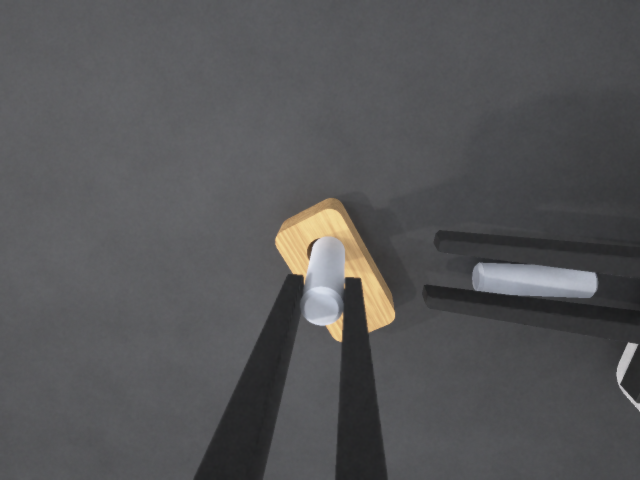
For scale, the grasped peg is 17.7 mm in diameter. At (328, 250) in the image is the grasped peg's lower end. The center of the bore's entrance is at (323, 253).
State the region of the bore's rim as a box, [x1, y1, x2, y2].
[306, 237, 339, 267]
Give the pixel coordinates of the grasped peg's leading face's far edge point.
(326, 261)
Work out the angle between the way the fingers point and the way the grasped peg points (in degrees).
1
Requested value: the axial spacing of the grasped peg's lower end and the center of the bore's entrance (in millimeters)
0.3
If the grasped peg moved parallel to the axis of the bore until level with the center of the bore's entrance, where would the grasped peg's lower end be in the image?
(328, 250)
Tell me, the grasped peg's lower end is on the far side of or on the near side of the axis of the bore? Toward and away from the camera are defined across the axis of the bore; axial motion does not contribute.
Near side
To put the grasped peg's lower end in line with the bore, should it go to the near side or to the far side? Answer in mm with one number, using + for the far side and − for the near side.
+2.2
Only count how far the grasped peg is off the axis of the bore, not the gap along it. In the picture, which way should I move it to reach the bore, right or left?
left
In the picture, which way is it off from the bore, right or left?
right
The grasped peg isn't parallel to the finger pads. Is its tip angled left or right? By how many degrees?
1° left
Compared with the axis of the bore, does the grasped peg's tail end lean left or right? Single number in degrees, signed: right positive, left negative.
0
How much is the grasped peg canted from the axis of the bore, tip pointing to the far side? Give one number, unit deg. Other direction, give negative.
+1
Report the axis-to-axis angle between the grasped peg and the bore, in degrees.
1
